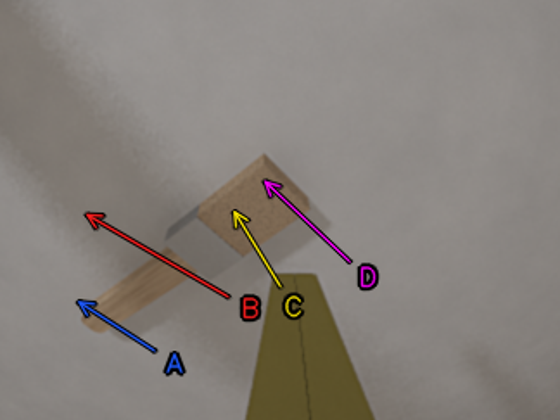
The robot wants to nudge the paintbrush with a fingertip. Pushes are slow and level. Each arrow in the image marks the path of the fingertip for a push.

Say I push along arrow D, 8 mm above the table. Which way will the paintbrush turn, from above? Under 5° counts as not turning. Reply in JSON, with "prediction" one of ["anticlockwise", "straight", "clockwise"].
{"prediction": "anticlockwise"}
